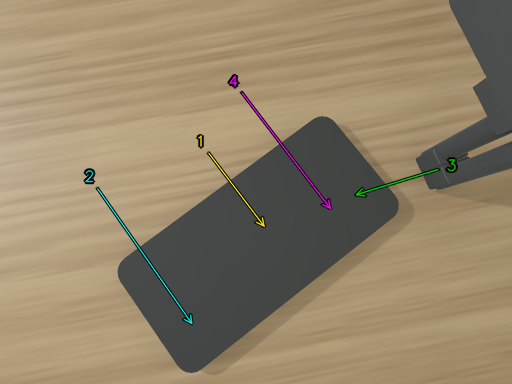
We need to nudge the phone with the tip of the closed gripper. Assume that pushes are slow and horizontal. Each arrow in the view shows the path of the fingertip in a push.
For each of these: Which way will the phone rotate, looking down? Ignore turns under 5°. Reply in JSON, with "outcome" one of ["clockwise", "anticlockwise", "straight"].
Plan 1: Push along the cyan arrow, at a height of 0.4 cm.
{"outcome": "anticlockwise"}
